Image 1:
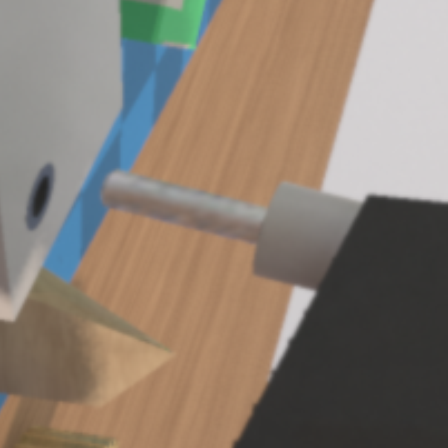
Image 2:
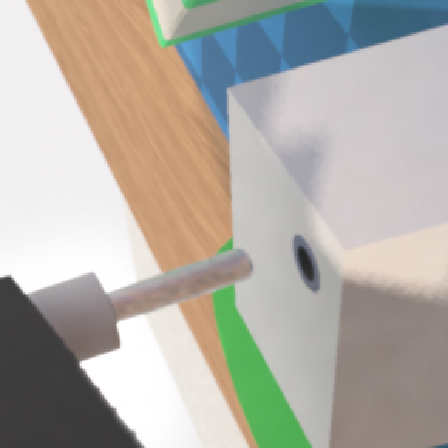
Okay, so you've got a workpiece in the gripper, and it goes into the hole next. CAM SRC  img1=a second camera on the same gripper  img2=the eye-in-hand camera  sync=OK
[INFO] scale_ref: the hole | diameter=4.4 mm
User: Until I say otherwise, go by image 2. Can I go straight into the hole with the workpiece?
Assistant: No. Tilt the workpiece's rear end 4° up in the image and 4° farther from the camera, pivoting on its leading end. Move the workpiece 2.0 mm down in the image and 1.8 mm closer to the camera. Then slide it straight in.
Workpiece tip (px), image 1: [105, 186]
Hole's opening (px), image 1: [40, 196]
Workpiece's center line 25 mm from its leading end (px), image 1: [333, 244]
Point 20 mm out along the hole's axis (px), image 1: [231, 229]
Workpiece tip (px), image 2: [248, 261]
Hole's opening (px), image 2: [306, 263]
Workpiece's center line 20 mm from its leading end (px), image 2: [90, 315]
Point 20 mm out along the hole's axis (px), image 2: [139, 308]
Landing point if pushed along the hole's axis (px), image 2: [296, 248]
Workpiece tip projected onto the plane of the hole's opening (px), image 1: [50, 177]

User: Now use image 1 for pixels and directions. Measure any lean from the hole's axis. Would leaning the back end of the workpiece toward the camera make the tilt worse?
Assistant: Yes
